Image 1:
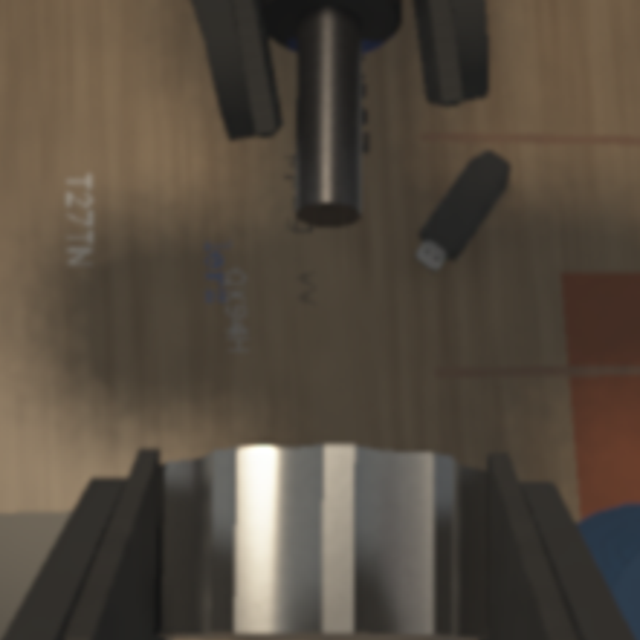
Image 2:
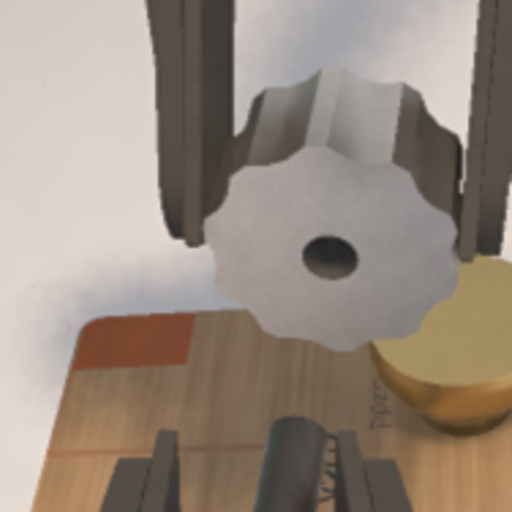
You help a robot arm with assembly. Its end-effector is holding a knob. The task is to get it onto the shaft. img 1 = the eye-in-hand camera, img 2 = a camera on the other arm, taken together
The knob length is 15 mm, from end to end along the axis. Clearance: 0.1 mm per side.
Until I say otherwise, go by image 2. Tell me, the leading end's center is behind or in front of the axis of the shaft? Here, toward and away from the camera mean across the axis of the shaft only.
in front
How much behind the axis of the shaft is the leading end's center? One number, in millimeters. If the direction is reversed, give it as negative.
-1.7
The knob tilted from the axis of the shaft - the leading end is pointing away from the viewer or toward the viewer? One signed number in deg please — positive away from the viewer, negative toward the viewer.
0
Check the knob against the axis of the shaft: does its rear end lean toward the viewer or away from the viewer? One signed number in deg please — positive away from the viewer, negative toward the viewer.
0
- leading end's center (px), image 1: (323, 477)
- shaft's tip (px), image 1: (328, 215)
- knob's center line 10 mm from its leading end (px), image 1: (322, 586)
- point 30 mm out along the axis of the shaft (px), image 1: (326, 526)
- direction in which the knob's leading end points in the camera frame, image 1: [0.01, -0.99, 0.13]
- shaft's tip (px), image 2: (298, 436)
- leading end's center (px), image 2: (330, 258)
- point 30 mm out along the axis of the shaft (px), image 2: (333, 245)
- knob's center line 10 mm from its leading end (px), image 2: (340, 203)
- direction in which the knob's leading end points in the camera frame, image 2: [-0.15, 0.80, -0.58]
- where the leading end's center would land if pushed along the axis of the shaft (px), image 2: (299, 425)
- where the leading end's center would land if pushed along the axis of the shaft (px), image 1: (325, 208)
